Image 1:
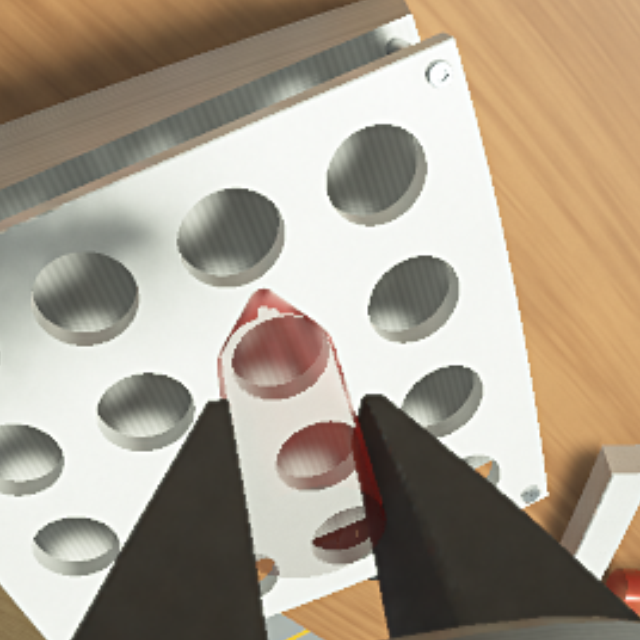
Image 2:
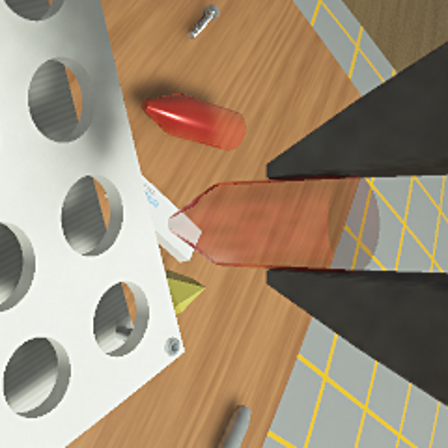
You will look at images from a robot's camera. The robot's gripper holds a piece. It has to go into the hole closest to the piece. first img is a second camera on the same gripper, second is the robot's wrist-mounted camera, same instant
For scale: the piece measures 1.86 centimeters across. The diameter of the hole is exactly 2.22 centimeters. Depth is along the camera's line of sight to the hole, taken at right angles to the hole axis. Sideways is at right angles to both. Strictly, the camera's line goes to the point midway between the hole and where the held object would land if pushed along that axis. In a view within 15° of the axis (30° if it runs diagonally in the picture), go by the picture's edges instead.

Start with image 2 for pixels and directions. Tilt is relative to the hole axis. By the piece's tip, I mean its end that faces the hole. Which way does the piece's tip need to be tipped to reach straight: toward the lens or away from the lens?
Toward the lens, by 6.5°.

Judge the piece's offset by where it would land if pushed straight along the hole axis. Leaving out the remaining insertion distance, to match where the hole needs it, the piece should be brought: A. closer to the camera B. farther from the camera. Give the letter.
A

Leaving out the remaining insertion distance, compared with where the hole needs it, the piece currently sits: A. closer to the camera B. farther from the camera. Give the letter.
B

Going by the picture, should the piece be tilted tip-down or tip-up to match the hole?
tip-up
